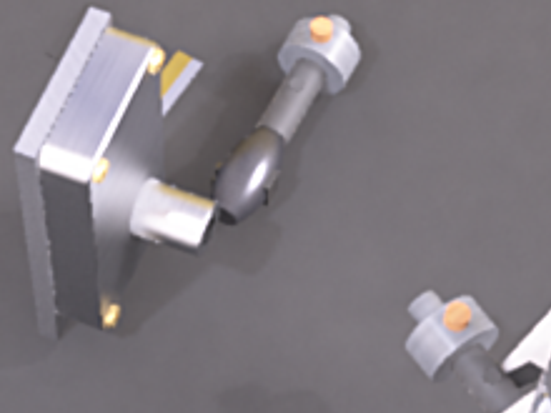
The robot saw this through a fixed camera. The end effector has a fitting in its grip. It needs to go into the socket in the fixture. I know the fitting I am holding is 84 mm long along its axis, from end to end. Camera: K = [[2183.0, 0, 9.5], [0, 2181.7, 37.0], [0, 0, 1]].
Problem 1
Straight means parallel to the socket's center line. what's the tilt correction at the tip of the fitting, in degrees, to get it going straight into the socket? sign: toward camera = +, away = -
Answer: +15°
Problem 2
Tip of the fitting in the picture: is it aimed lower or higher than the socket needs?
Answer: higher
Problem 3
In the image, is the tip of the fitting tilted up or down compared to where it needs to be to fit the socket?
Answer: up
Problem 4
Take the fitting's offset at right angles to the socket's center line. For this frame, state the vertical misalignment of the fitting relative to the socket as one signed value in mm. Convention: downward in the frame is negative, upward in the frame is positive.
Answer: +1.2 mm
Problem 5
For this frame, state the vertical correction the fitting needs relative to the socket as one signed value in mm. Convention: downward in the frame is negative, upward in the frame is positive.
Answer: -1.2 mm
